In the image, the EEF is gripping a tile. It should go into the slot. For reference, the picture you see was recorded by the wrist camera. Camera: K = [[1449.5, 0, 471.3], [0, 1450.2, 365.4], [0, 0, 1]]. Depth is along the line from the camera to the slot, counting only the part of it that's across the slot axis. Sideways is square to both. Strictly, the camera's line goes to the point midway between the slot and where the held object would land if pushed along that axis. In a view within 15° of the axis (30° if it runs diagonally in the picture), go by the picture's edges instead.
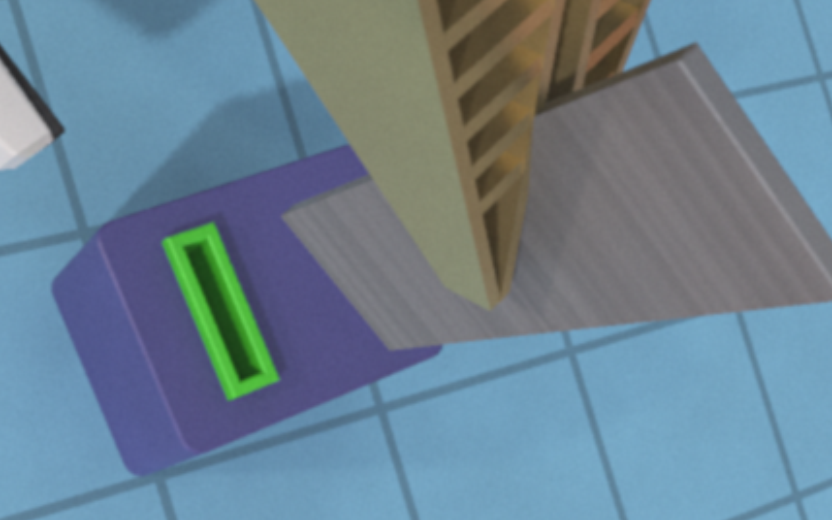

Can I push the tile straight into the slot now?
Not yet. Tilt the tile's rear end 6° toward the top of the picture and 5° further from the camera, pivoting on its tip. Twist it 20° clockwise, as seen from its rear end. Move the tile 5 mm toward the top of the picture and 7 mm further from the camera. Then slide it straight in.
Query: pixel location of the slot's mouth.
(224, 309)
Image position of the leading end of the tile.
(341, 278)
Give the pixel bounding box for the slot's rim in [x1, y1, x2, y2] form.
[184, 237, 264, 381]
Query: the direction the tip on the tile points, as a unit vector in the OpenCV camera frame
[-0.44, 0.03, 0.90]
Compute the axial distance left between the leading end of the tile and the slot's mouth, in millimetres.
58 mm
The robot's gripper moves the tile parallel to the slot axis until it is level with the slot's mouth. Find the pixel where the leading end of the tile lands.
(203, 358)
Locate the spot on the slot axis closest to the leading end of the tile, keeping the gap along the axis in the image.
(366, 216)
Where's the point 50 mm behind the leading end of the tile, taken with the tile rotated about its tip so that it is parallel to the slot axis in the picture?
(545, 160)
